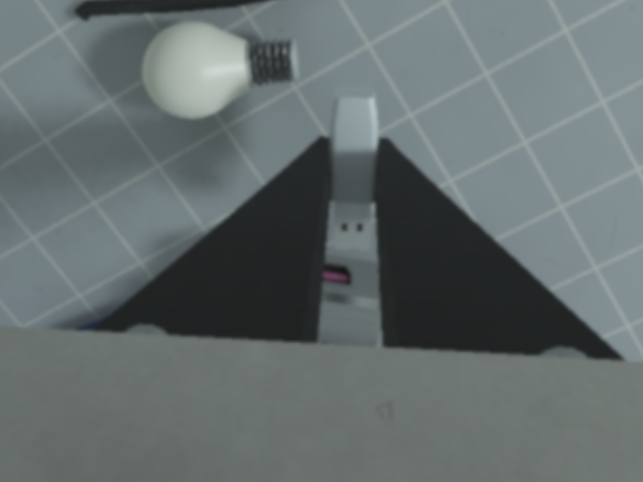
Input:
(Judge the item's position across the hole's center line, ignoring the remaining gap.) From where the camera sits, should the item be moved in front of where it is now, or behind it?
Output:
behind
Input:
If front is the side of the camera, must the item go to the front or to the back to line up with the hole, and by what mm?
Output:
To the back, 13.3 mm.
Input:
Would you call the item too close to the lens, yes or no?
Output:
Yes
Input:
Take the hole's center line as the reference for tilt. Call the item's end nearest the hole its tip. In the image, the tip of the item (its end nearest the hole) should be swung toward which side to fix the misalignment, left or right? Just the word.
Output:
left
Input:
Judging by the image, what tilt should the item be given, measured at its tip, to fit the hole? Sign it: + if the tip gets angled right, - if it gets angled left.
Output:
-9°
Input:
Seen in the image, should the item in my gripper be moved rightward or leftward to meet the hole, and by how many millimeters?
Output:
Leftward, 2.5 mm
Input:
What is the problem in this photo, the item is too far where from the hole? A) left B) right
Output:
B
